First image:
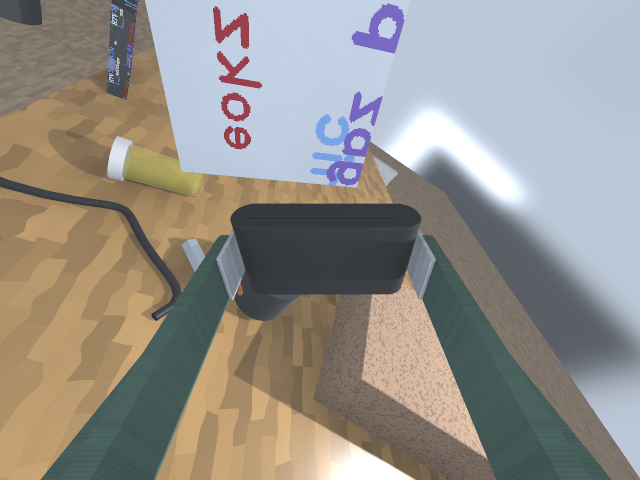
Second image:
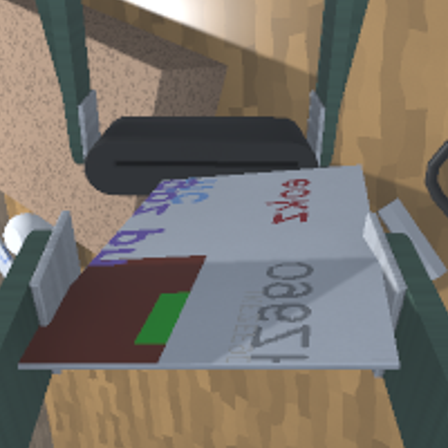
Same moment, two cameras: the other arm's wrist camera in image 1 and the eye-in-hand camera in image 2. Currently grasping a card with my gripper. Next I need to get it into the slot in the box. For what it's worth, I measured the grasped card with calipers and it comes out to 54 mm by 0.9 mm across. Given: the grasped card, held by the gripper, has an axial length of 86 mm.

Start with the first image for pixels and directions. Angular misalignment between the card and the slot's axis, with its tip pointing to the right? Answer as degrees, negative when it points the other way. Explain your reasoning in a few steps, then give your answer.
Tip at (275, 180)
30 mm back along its center line: (281, 66)
If it were straight, that would be at (259, 64)
The difference has a component of 21.9 px to the right
At about 4.23 px/mm, that's 21.9 / 4.23 = 5.2 mm
Its back end leans asin(5.2 / 30) = 10° that way, so its tip points to the left
Final answer: -10

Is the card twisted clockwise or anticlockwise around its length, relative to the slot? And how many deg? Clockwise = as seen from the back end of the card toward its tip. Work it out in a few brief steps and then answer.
Across its tip, its midline runs from (187, 171) to (352, 187)
Matched to the slot, that would run from (191, 166) to (354, 192)
So it's rolled about 8° anticlockwise
Final answer: anticlockwise, 8°

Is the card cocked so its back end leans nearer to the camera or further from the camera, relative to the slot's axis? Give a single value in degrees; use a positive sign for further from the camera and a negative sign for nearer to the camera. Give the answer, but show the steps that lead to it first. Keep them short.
If it were straight, the card would be seen about 64° from end-on
It's seen about 62° from end-on
Its back end leans 64 - 62 = 2° nearer to the camera, so its tip points further from the camera
Final answer: -2

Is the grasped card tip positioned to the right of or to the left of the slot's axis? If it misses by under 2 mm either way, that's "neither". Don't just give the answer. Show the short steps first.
Tip at (275, 180), slot at (321, 217)
Gap along the axis ≈ 15.7 mm
Pushed straight in, it lands at (281, 220)
Its miss has a component of 40.5 px to the left
Scale that way ≈ 2.77 px/mm
Offset = 40.5 / 2.77 = 14.6 mm
Final answer: left

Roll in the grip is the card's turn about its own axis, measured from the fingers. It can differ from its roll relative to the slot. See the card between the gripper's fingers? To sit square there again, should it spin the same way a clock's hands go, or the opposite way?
It should spin the same way as a clock's hands, by 8°.

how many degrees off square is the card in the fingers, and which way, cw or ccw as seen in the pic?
8° ccw

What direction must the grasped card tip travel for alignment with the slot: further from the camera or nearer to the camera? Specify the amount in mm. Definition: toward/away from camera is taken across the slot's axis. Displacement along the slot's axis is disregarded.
further, 0.2 mm

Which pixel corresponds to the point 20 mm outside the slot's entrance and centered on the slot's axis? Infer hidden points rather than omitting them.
(321, 164)

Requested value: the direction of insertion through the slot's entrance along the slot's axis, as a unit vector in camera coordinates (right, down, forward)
[0.00, 0.76, 0.65]

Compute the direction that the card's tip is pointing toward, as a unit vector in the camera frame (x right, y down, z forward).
[-0.17, 0.75, 0.64]

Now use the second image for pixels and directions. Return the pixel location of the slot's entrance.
(206, 164)

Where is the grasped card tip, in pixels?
(258, 174)

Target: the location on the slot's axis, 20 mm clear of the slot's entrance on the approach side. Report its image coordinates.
(204, 185)

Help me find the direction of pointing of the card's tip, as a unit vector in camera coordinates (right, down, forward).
[0.18, -0.41, 0.89]

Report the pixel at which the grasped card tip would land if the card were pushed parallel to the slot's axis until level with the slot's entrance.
(254, 158)

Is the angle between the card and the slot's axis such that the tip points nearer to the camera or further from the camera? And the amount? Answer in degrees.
further, 1°

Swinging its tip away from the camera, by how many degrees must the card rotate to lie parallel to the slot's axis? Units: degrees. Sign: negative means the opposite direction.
-1

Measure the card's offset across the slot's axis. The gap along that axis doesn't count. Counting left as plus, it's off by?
-14.6 mm
